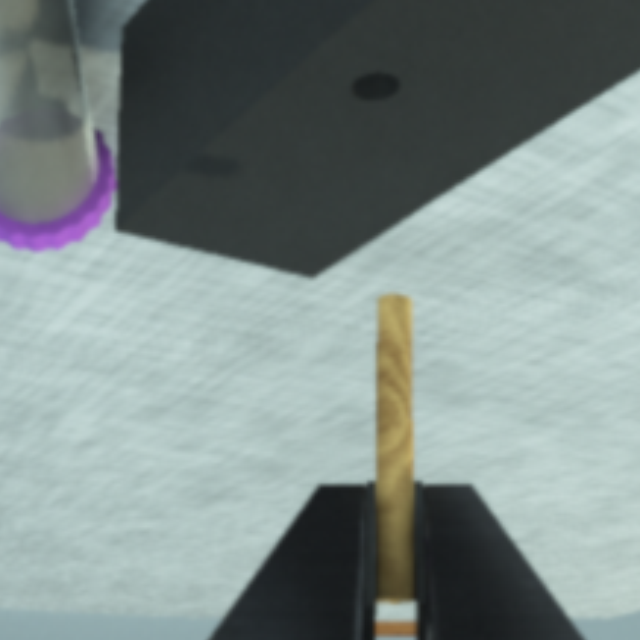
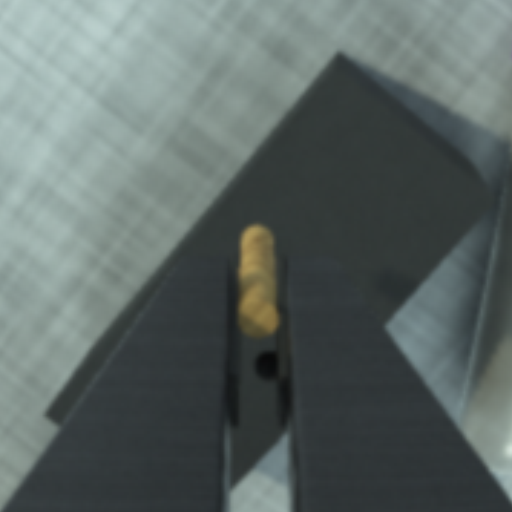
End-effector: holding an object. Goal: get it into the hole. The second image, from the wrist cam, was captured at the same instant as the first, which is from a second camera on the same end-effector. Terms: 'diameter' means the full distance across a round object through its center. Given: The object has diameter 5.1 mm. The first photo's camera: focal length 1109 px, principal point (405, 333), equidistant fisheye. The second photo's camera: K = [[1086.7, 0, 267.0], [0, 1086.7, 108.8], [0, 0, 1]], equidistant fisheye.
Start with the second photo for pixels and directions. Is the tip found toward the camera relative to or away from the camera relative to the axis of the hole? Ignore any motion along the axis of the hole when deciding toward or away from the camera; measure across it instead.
toward
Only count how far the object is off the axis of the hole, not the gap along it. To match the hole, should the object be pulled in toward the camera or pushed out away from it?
Pushed out
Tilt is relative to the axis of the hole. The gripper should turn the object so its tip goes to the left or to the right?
So the tip goes to the right.
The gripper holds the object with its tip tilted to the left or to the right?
The tip is tilted to the left.
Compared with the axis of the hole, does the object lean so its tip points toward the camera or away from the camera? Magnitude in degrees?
away, 1.7°
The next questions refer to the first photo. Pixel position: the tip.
(394, 300)
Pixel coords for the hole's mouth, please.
(375, 87)
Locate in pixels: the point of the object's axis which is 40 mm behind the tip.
(395, 580)
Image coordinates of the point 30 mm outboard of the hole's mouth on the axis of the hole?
(397, 303)
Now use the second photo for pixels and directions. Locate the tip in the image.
(257, 240)
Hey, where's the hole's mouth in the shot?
(270, 366)
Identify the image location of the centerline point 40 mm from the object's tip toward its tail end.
(257, 312)
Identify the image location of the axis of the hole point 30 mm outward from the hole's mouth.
(256, 430)
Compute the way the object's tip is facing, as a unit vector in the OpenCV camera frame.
[-0.01, -0.11, 0.99]
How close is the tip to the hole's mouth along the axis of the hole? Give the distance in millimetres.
17.3 mm
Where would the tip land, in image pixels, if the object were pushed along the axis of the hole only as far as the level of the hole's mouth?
(265, 218)
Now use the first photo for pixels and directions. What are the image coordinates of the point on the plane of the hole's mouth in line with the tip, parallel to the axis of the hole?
(383, 194)
